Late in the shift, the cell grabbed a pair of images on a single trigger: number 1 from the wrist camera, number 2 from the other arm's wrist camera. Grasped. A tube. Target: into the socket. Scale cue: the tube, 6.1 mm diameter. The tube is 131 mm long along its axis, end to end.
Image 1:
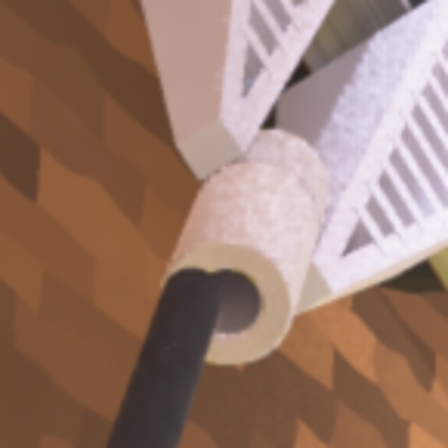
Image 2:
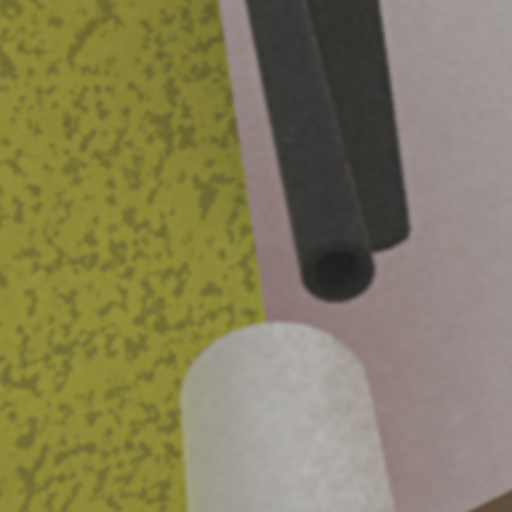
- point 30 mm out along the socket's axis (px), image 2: (244,181)
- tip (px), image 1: (192,296)
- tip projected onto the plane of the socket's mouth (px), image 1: (212,244)
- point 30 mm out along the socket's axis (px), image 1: (177,439)
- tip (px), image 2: (338,272)
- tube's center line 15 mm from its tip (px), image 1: (169,366)
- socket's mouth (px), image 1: (225,304)

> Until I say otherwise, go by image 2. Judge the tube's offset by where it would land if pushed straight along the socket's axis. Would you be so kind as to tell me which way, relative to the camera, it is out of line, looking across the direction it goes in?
Toward the camera

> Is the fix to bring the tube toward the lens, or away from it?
Away from the lens, 1 mm.
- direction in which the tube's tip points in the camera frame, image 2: [0.02, 0.45, -0.89]
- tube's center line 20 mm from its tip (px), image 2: (307,141)

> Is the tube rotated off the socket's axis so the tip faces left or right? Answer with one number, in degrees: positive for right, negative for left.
1

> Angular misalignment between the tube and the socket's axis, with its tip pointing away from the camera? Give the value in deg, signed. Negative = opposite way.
1

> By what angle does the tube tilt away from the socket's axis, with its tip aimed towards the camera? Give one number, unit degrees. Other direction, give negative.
-1
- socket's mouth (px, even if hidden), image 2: (274,396)
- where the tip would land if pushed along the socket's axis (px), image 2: (358,370)

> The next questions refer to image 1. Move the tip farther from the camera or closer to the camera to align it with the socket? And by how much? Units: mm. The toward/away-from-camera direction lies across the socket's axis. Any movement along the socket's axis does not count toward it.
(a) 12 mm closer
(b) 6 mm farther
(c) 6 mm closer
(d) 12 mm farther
b

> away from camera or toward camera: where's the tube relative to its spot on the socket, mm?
toward camera, 6 mm

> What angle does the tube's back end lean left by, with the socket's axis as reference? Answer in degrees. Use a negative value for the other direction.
-1

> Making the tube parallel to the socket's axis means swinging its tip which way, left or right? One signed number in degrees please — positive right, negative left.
1
